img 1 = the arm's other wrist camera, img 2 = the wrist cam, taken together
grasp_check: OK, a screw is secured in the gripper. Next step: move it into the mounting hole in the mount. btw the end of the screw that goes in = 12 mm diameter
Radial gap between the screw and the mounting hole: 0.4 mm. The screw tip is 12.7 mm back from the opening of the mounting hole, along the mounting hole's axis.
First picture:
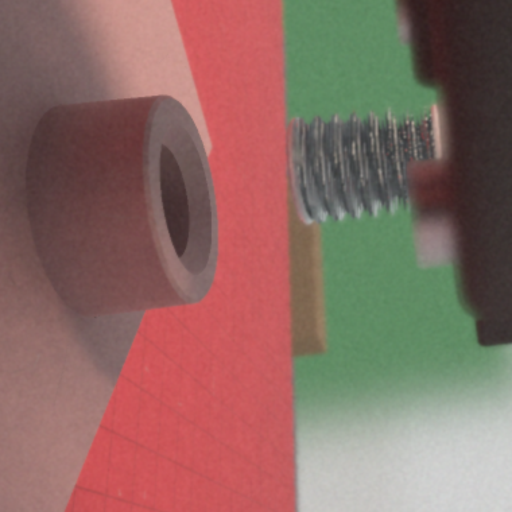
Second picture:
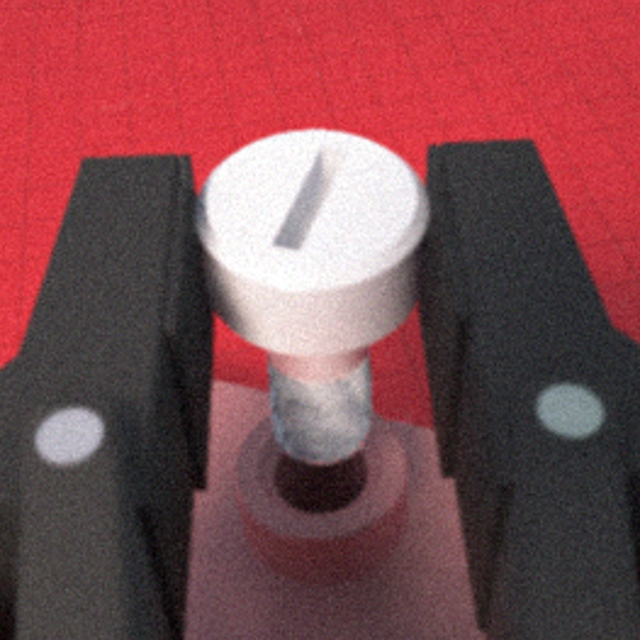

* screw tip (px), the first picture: (298, 171)
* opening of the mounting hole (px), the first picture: (188, 199)
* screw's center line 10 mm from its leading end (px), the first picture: (391, 162)
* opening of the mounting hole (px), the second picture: (320, 464)
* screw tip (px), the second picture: (321, 425)
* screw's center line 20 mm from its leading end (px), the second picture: (316, 313)
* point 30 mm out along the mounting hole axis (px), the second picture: (302, 305)
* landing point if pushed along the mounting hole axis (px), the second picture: (328, 486)
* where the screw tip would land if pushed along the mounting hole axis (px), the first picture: (176, 185)

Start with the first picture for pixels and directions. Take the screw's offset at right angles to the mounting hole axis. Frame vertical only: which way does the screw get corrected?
Toward the bottom

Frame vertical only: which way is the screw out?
Toward the top

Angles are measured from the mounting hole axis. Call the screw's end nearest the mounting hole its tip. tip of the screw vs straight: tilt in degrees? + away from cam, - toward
+3°

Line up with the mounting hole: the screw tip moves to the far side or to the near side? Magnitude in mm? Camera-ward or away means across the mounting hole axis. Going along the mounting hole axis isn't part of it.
far side, 3 mm

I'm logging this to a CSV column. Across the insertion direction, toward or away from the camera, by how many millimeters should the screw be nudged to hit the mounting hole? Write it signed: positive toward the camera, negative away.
-3

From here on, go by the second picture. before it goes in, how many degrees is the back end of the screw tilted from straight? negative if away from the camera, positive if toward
+2°
